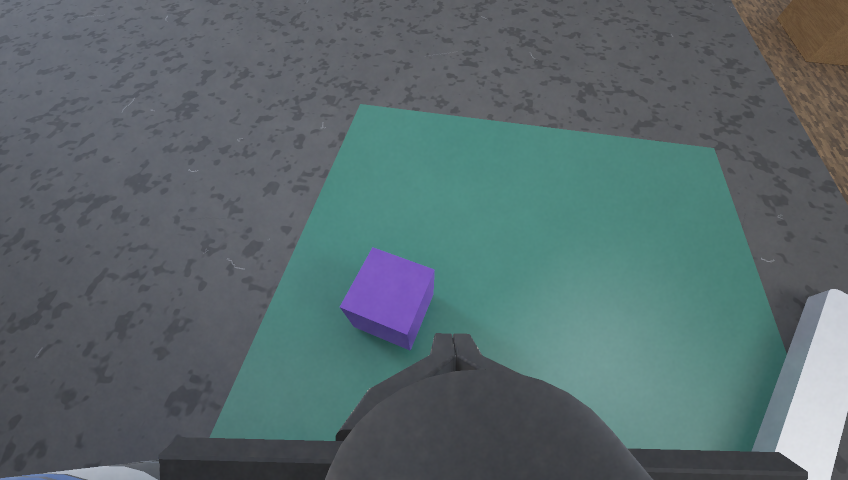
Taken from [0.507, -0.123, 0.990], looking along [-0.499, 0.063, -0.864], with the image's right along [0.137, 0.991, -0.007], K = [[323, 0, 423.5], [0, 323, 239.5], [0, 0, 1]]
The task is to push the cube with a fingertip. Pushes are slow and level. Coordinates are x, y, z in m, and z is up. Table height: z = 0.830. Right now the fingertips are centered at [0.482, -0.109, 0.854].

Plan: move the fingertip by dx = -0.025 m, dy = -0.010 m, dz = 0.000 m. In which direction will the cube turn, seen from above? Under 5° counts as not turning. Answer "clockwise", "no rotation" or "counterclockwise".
counterclockwise
